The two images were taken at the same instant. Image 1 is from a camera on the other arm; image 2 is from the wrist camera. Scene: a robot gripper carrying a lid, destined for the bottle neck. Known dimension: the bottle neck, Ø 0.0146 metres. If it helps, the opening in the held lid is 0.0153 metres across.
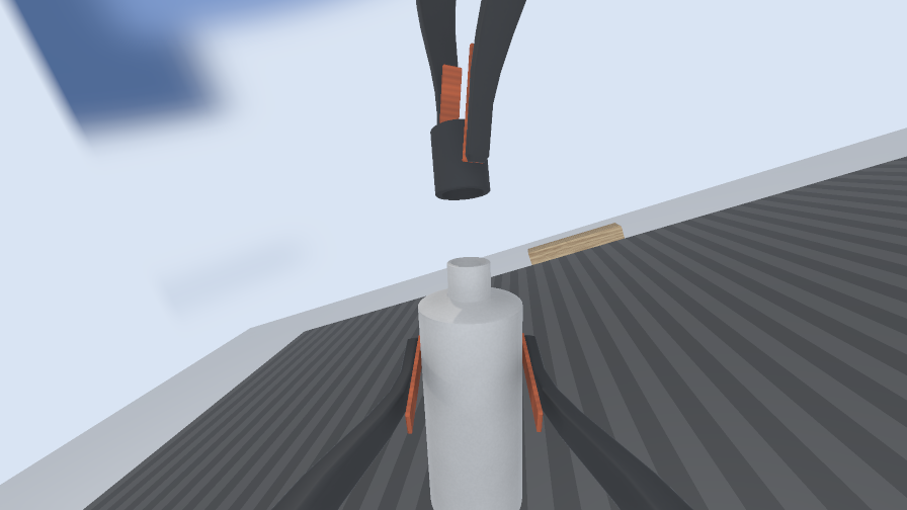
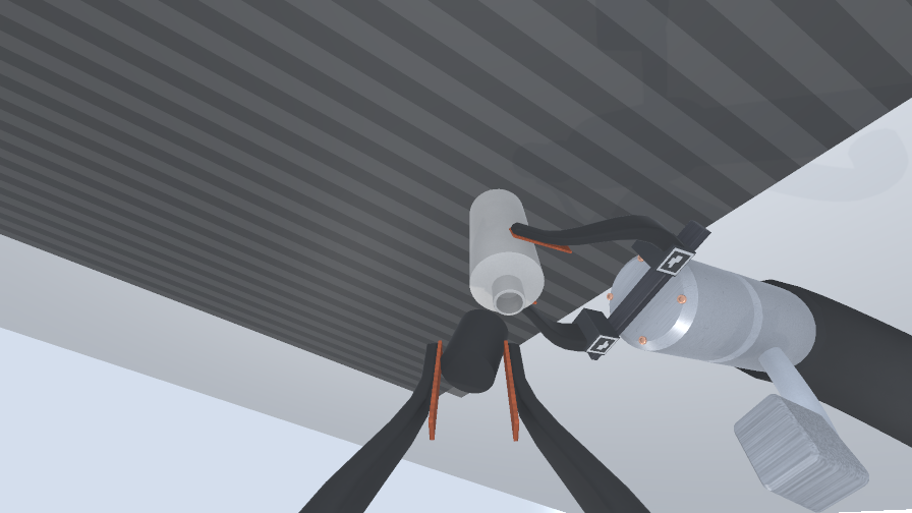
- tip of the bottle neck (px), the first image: (468, 261)
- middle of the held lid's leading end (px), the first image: (462, 194)
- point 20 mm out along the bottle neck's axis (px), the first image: (466, 201)
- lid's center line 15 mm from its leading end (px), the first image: (459, 152)
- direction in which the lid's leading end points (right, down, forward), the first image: [0.08, 0.99, -0.07]
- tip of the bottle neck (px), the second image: (509, 303)
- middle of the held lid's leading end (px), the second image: (483, 329)
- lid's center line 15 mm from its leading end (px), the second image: (473, 355)
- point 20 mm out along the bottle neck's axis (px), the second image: (514, 334)
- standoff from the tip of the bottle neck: 21.7 mm
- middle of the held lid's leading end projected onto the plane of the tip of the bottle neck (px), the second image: (482, 295)
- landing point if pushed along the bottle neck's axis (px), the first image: (464, 253)
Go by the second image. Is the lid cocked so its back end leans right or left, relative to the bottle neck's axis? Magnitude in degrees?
left, 16°
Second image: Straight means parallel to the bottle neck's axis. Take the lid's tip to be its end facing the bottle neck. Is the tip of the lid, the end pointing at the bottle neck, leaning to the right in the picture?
Yes
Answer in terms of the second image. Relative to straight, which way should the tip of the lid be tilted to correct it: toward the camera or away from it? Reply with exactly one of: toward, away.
toward
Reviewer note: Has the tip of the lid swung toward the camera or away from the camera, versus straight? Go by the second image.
The tip has swung 6° away from the camera.
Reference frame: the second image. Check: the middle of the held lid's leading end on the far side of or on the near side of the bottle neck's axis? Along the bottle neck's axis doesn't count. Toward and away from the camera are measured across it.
near side
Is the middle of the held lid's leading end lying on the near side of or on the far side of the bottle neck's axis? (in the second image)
near side
